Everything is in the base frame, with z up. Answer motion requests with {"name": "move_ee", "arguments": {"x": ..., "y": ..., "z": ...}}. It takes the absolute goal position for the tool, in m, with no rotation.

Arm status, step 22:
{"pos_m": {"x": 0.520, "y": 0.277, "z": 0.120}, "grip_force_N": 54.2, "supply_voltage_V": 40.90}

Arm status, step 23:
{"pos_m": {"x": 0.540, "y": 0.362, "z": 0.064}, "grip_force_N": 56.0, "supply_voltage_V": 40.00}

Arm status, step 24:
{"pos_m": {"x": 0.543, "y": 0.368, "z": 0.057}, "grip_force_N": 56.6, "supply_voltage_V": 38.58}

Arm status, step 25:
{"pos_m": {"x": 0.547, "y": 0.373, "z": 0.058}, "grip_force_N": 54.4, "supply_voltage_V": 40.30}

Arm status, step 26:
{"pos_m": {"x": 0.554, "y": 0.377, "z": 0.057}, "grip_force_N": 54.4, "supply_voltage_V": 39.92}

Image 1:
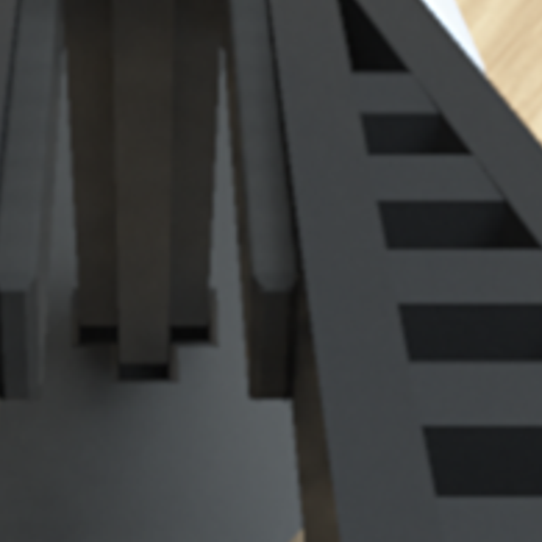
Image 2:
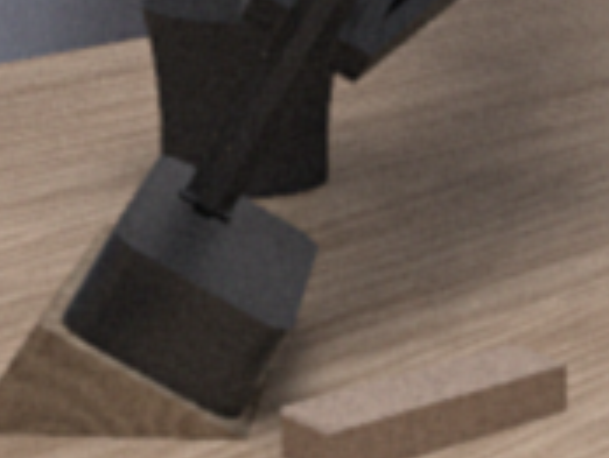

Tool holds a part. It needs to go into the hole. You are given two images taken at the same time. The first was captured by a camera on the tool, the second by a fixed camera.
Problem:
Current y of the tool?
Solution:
0.377
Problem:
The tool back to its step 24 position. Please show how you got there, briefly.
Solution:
Now at {"x": 0.554, "y": 0.377, "z": 0.057}
Move by {"x": -0.011, "y": -0.009, "z": 0.000}
x: 0.554 - 0.011 = 0.543
y: 0.377 - 0.009 = 0.368
z: 0.057 + 0.000 = 0.057
Answer: {"name": "move_ee", "arguments": {"x": 0.543, "y": 0.368, "z": 0.057}}
